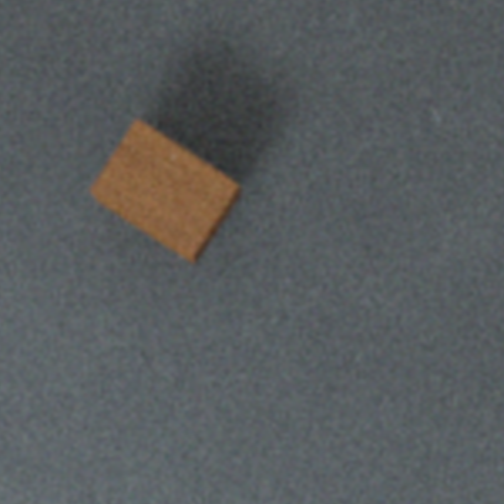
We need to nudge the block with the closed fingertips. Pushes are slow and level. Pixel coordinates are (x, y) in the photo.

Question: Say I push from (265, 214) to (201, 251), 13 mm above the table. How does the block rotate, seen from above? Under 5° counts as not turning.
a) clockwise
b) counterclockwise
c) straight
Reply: a
